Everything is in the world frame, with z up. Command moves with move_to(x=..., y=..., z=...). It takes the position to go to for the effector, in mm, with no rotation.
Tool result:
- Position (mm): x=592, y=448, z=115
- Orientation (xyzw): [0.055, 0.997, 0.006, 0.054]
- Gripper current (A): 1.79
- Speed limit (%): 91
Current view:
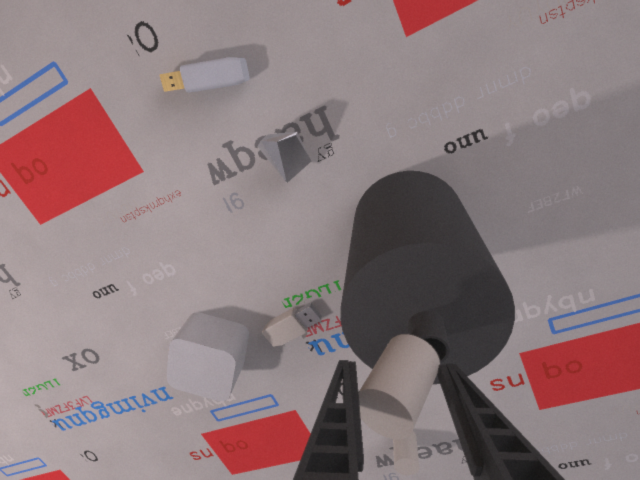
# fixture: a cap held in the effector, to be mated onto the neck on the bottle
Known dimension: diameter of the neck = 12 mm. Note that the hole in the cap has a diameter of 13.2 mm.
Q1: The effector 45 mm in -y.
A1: move_to(x=592, y=403, z=115)
